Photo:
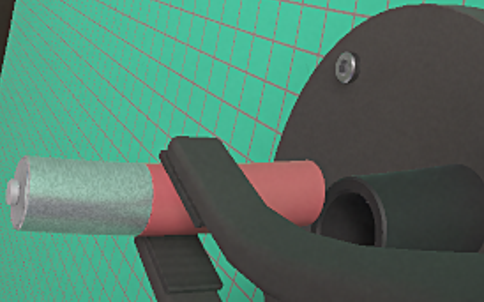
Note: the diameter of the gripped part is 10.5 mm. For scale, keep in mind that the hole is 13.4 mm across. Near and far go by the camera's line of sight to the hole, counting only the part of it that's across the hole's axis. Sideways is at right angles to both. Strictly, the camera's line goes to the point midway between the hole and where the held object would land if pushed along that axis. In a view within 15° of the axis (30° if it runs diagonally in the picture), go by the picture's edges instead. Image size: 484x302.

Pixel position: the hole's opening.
[344, 235]
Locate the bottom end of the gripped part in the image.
[306, 193]
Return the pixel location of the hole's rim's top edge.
[344, 192]
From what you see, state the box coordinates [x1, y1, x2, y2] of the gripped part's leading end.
[289, 161, 326, 224]
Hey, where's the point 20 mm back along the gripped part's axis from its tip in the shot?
[188, 199]
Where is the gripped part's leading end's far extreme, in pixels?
[288, 195]
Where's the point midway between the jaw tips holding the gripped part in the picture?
[172, 186]
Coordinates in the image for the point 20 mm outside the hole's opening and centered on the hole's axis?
[225, 246]
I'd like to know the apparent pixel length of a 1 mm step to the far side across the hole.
4.2
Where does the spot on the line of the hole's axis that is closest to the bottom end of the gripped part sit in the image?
[325, 238]
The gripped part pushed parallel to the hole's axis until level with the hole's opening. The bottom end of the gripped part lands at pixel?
[325, 191]
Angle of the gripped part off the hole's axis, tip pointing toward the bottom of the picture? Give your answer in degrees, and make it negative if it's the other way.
-1
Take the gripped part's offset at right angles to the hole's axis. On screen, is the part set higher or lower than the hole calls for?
higher
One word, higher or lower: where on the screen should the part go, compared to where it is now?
lower
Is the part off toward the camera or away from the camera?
away from the camera
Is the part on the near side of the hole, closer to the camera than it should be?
No
